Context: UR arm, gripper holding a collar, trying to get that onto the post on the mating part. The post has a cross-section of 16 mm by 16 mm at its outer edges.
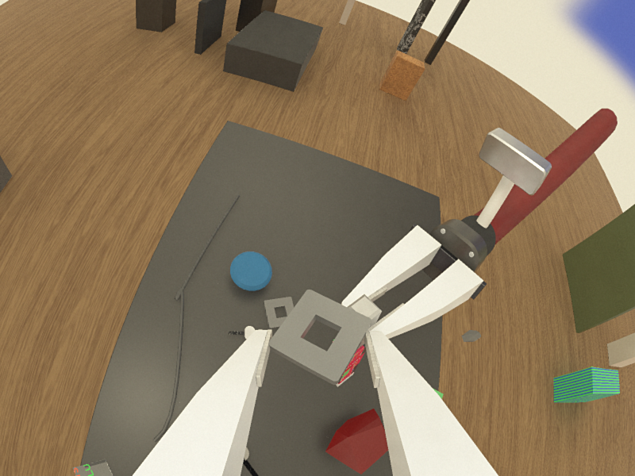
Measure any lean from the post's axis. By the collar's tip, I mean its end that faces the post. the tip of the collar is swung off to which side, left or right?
right
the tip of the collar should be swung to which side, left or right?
left
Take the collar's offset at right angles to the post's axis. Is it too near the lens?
Yes
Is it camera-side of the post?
Yes.
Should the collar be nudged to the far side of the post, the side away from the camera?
Yes
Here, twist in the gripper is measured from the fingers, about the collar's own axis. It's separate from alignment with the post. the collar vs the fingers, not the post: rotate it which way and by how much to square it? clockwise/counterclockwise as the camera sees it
counterclockwise, 30°
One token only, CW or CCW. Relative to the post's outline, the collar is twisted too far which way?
CCW
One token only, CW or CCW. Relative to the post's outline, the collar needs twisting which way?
CW
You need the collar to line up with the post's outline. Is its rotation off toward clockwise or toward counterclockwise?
It's off toward counterclockwise.
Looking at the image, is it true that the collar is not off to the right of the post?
Yes
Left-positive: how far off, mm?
19.7 mm
